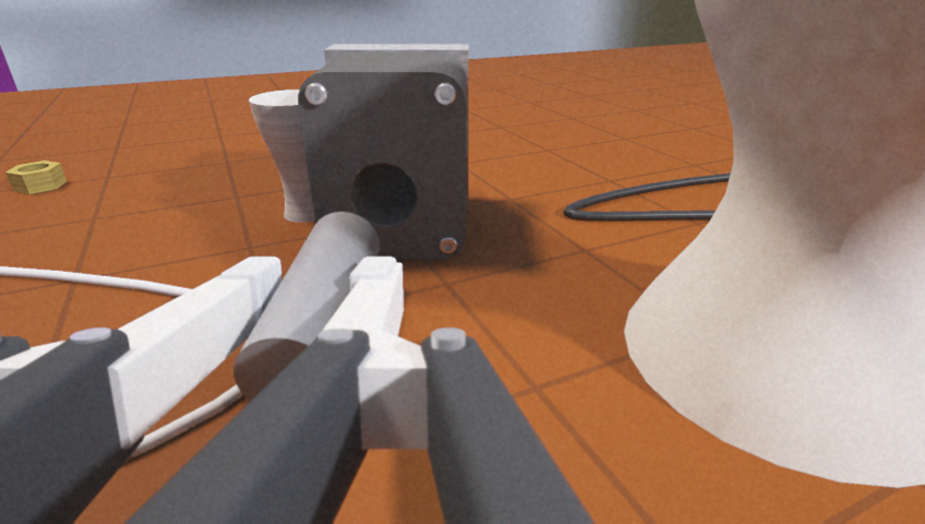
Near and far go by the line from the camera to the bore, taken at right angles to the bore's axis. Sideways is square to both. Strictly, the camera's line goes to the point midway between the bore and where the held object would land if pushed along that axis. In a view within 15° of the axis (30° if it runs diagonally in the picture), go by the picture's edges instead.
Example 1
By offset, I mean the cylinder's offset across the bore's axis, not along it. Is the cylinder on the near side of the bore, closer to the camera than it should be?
No

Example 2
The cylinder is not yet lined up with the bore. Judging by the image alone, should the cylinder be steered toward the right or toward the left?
Toward the right

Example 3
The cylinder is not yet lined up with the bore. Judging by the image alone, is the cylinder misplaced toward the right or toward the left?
Toward the left
